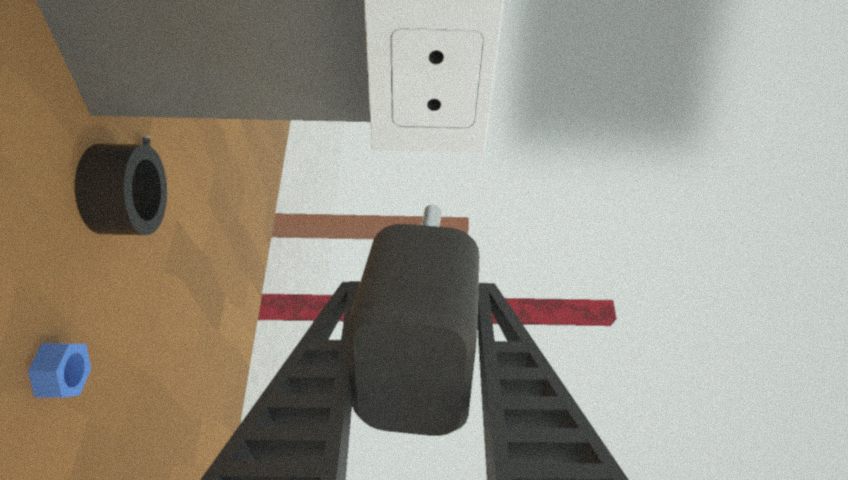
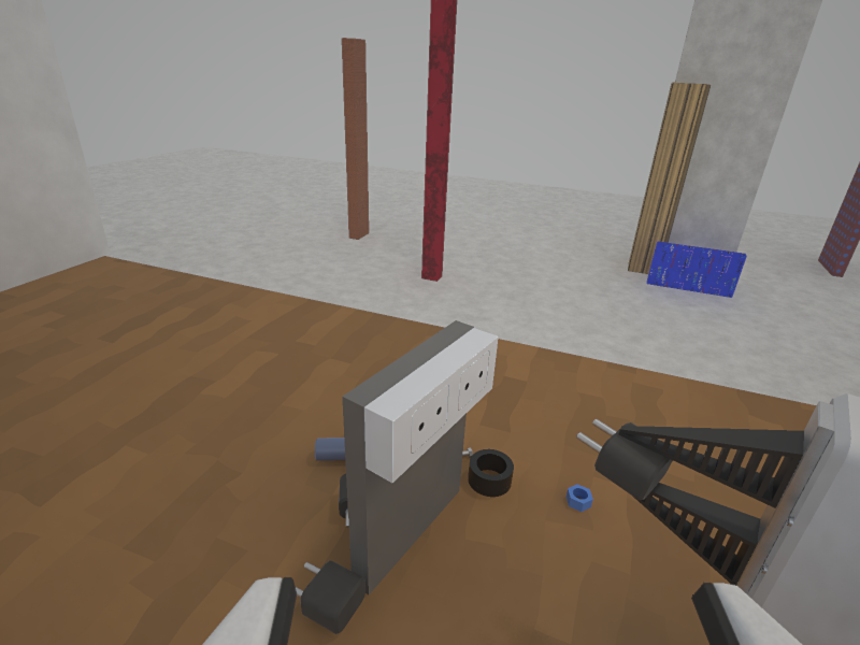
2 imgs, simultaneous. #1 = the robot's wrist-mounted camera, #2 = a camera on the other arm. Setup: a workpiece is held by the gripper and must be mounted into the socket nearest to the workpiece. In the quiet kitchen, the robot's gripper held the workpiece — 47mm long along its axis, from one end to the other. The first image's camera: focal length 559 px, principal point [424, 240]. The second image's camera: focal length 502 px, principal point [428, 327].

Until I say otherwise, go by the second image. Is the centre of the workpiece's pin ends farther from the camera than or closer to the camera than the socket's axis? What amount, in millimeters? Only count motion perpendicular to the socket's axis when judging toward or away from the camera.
1.0 mm farther
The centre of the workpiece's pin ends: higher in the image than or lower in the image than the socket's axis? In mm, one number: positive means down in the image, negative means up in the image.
1.6
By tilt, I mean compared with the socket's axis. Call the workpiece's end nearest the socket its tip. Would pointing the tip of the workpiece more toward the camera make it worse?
No
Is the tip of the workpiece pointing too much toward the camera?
No
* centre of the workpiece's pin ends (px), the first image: [431, 241]
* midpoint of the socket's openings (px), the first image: [435, 81]
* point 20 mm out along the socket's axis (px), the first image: [435, 113]
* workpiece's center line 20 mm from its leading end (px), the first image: [423, 290]
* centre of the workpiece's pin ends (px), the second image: [586, 428]
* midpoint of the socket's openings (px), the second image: [474, 380]
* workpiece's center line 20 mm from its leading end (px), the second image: [615, 447]
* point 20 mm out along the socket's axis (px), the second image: [500, 390]
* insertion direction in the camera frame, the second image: [-0.82, -0.30, 0.49]
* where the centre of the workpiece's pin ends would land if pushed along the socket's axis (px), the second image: [473, 382]
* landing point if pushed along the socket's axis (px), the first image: [429, 81]
